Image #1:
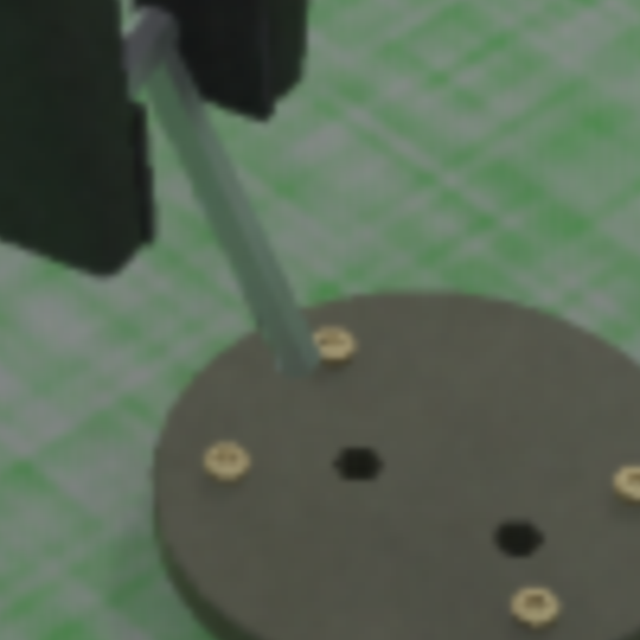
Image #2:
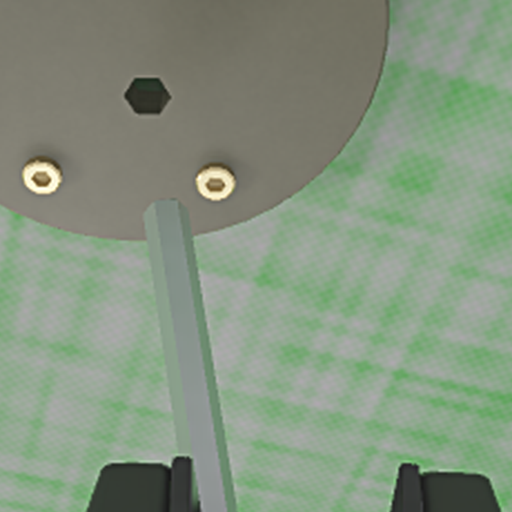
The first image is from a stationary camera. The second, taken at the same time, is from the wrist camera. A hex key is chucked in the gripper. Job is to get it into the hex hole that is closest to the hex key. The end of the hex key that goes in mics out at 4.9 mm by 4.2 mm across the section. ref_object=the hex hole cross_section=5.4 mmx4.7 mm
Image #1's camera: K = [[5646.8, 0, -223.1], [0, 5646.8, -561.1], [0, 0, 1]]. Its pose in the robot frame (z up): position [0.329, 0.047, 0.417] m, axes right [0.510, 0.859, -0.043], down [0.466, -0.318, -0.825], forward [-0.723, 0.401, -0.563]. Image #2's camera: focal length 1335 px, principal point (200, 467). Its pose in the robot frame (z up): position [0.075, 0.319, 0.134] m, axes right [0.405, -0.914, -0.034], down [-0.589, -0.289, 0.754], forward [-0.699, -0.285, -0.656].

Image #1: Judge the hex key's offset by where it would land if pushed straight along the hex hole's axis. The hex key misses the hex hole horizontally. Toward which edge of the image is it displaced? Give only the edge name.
left
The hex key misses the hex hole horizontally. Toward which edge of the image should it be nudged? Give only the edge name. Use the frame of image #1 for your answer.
right
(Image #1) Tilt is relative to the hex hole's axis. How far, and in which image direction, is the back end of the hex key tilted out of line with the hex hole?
20° to the left
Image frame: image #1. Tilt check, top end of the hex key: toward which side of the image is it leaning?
Left
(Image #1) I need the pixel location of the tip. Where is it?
(301, 364)
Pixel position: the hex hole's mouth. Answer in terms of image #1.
(358, 464)
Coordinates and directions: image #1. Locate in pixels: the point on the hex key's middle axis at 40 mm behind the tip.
(163, 75)
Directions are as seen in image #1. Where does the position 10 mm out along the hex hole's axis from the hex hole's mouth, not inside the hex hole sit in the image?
(359, 392)
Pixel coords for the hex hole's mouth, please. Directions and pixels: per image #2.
(147, 96)
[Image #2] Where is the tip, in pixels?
(165, 209)
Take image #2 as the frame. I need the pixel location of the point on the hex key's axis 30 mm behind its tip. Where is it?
(204, 460)
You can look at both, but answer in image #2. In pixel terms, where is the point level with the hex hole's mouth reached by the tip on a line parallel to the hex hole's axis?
(171, 137)
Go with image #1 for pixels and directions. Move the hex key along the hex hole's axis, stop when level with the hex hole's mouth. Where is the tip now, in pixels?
(300, 459)
